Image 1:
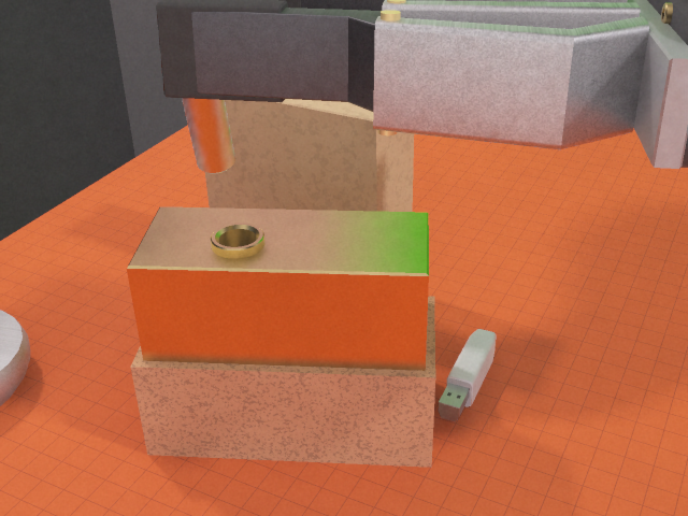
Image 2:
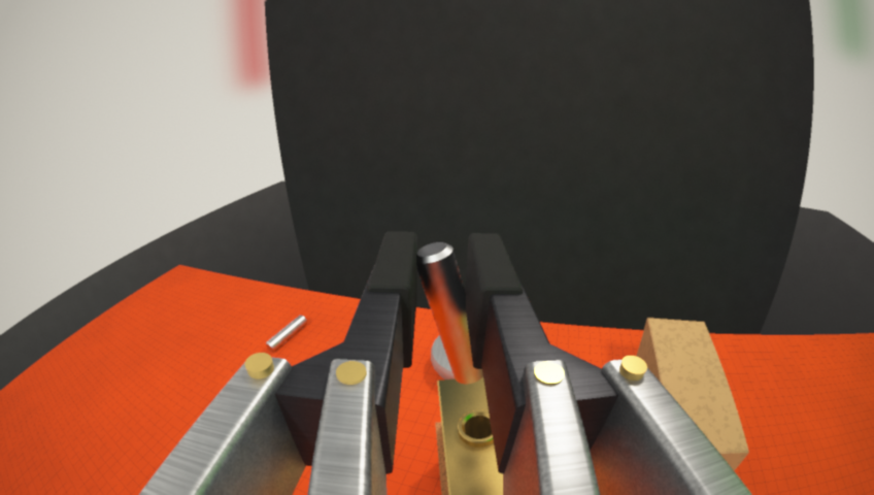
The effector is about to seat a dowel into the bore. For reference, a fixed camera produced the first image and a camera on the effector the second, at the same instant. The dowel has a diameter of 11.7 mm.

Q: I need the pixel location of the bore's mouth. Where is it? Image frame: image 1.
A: [237, 235]
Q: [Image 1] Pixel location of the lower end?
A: [217, 164]
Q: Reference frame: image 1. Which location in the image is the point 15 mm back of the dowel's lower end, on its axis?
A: [208, 123]
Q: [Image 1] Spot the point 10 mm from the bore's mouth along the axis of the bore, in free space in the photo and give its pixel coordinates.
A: [234, 208]
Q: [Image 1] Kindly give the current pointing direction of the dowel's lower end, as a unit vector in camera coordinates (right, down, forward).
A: [0.07, 0.73, 0.68]
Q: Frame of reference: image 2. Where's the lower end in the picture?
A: [470, 374]
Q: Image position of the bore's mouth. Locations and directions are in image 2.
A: [479, 425]
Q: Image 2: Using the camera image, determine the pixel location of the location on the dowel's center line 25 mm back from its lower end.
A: [453, 319]
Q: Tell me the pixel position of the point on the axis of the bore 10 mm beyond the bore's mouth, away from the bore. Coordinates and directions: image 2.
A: [479, 409]
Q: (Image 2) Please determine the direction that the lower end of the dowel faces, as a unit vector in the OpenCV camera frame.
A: [0.27, 0.89, 0.37]
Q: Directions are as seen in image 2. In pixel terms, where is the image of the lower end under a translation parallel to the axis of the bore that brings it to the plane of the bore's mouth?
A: [471, 419]
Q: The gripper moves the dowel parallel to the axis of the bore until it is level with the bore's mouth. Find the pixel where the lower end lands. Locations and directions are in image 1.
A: [225, 239]
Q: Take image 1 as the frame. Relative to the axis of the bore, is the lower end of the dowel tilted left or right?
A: Right
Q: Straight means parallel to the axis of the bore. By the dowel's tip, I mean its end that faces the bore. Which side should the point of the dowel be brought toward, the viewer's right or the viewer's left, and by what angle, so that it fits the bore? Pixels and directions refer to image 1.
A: The viewer's left, 4.6°
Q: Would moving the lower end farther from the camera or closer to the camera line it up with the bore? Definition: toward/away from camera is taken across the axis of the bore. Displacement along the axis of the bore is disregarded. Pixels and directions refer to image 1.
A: Farther
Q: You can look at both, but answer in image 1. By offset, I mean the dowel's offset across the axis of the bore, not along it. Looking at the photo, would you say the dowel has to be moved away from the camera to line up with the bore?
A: Yes
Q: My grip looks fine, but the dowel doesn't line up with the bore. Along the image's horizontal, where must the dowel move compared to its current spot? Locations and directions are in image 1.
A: To the right of it.
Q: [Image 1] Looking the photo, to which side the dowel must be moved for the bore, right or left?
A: Right
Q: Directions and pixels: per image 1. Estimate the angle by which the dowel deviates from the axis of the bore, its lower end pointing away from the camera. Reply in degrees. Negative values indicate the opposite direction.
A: 10.7
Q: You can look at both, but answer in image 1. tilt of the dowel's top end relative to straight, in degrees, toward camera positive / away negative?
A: +10.7°
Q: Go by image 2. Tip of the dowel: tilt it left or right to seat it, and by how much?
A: Left by 11.6°
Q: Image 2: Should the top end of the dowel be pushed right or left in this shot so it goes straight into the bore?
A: Right.
